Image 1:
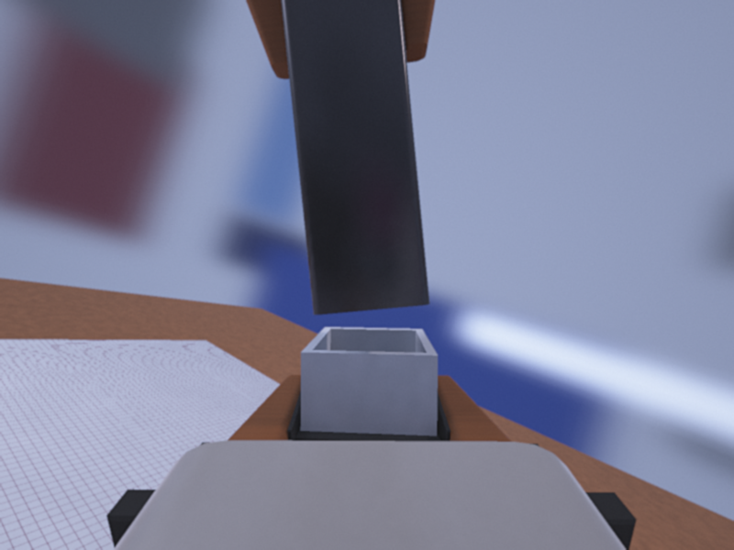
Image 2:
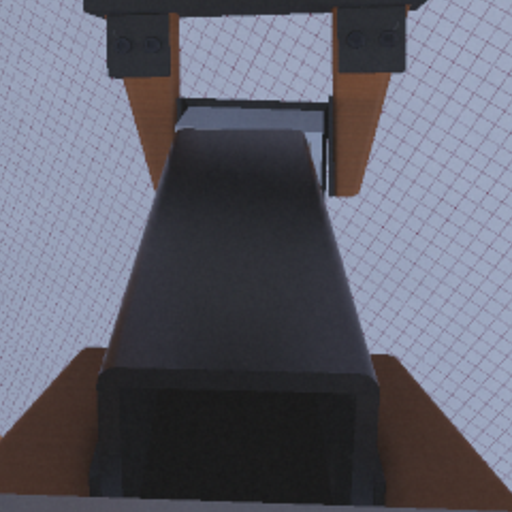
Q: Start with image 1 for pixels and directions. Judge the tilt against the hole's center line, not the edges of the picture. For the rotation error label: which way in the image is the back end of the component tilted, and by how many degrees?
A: Left, 6.2°
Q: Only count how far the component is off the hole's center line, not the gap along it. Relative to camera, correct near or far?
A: Far
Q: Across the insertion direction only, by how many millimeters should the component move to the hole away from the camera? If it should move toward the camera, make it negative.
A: +6.3 mm
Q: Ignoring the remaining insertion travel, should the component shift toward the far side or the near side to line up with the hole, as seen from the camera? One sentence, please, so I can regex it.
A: It should shift toward the far side.
